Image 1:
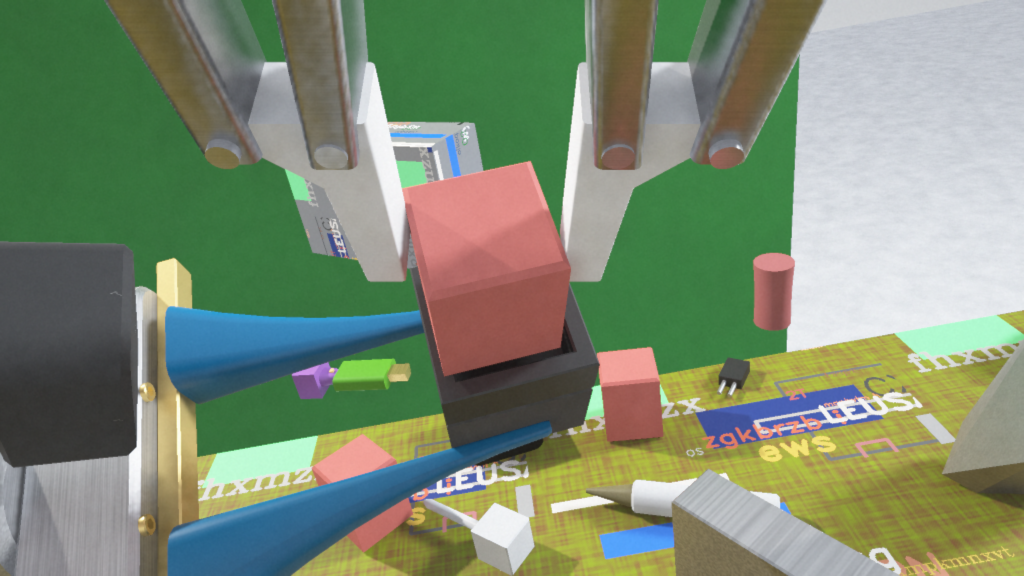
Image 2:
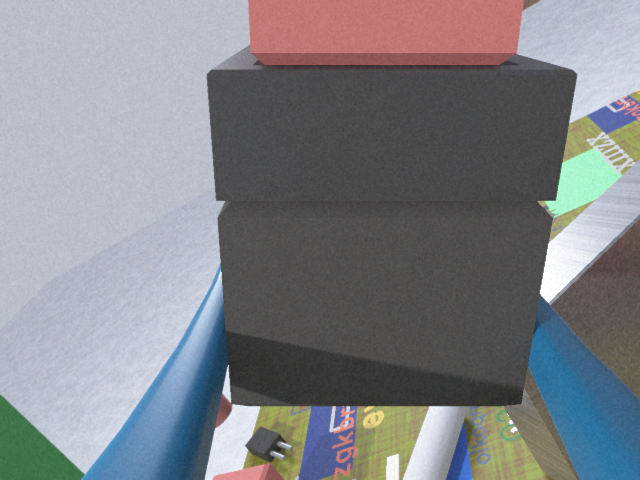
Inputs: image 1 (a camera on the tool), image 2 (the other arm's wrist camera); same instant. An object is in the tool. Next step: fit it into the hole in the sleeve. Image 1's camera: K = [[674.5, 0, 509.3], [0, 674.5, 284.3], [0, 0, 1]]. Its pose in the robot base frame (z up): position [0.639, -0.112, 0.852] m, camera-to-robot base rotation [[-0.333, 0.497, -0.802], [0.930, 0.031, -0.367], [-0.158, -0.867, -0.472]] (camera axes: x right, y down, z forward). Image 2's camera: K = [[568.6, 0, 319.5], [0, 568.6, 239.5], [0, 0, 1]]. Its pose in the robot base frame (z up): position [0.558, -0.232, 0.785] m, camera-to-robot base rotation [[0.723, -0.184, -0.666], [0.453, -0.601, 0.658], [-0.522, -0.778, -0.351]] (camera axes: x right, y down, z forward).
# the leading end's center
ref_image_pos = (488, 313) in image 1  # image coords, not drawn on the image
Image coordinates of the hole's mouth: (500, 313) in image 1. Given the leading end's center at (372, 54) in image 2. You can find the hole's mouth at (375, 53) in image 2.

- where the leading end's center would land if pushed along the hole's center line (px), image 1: (488, 313)
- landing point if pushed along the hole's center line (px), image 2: (372, 55)
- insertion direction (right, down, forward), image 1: [0.00, 0.52, 0.86]
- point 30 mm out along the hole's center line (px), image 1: (498, 236)
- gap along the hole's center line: 0.2 mm
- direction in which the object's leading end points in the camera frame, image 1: [0.00, 0.52, 0.86]
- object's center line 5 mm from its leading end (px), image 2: (373, 8)
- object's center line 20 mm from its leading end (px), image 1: (485, 265)
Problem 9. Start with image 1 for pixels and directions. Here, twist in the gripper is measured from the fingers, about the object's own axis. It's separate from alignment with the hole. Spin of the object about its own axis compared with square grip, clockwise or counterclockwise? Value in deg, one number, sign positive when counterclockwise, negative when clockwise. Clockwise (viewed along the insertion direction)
15.3
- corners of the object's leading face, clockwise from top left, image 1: (426, 282), (523, 260), (553, 346), (448, 372)
